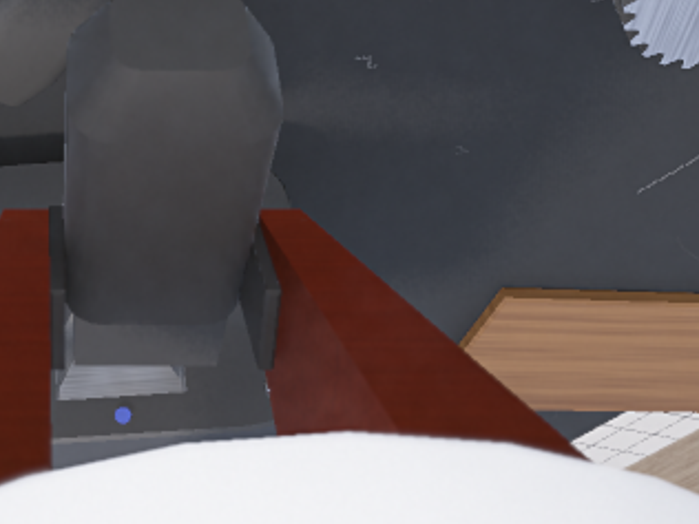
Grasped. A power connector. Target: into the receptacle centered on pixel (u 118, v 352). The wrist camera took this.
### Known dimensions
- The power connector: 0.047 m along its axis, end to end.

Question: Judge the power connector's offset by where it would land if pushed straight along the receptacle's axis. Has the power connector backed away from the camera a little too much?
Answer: No

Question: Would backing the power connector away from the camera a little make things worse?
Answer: No

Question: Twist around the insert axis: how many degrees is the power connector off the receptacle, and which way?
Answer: 2°, clockwise

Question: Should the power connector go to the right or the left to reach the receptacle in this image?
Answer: The left

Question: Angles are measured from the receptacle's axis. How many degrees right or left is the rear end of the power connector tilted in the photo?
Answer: 4° right.
